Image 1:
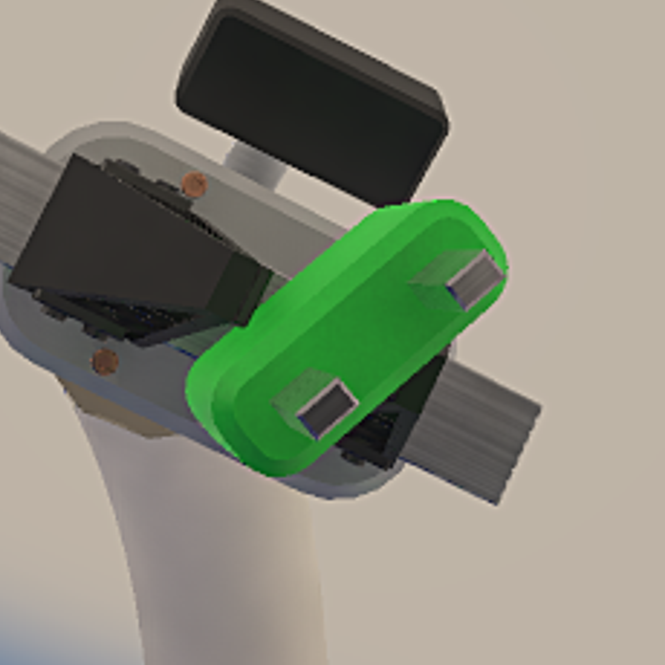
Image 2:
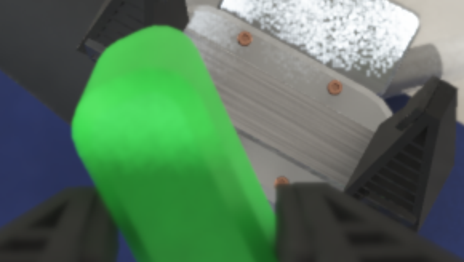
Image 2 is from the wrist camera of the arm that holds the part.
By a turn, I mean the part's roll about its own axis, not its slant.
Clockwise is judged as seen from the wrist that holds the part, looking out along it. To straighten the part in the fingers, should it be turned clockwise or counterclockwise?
Clockwise
